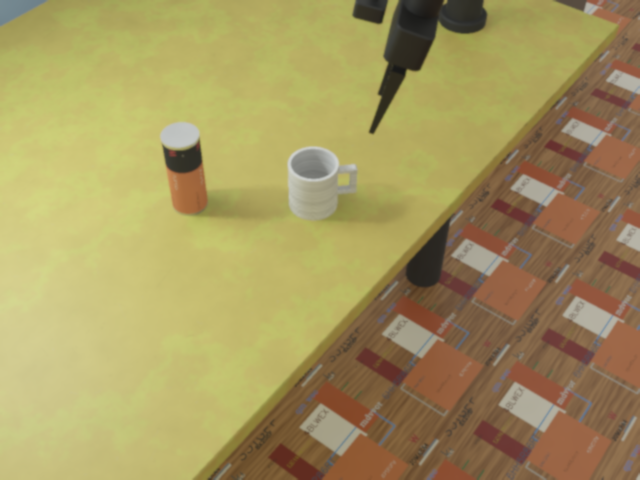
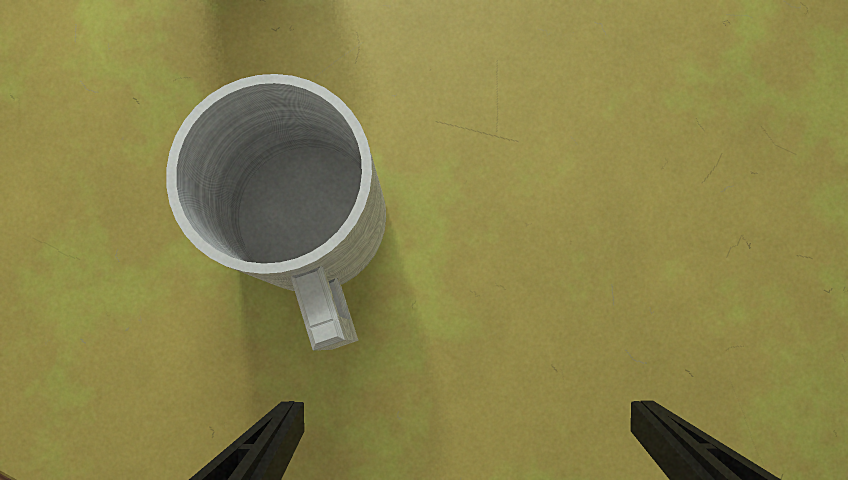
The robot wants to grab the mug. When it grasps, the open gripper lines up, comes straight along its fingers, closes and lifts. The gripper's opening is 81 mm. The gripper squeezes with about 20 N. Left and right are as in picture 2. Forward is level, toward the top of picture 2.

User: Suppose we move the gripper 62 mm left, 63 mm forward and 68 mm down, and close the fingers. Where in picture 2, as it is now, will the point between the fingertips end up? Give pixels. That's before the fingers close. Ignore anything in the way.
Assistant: (287, 220)

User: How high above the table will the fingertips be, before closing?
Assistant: 64 mm

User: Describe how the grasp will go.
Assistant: It's held firmly, and lifts cleanly.
